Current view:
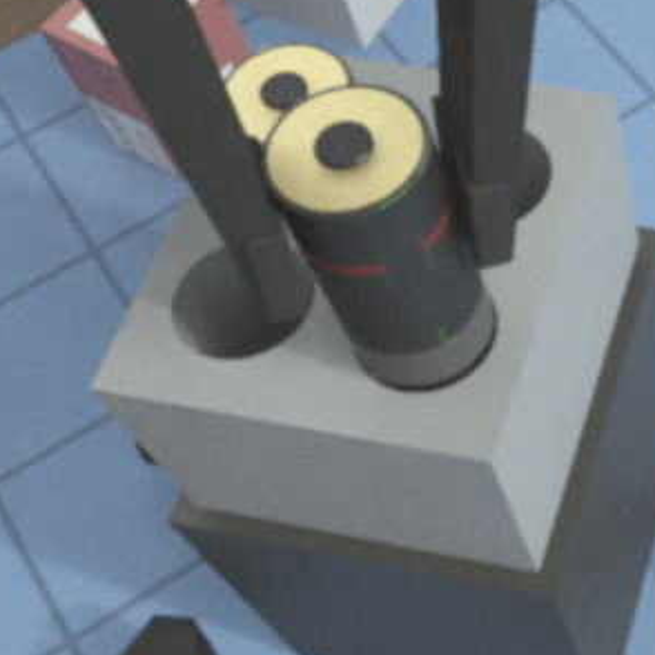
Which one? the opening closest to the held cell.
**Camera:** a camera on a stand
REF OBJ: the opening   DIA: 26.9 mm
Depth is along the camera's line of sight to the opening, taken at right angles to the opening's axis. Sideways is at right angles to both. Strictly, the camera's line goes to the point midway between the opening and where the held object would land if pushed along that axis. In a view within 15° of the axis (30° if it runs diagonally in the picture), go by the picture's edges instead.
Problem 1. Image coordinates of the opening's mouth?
(425, 329)
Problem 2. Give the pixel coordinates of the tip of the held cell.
(423, 324)
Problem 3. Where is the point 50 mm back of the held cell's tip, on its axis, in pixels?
(345, 148)
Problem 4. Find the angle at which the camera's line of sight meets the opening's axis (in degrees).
35°
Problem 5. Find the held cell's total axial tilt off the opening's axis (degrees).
0°
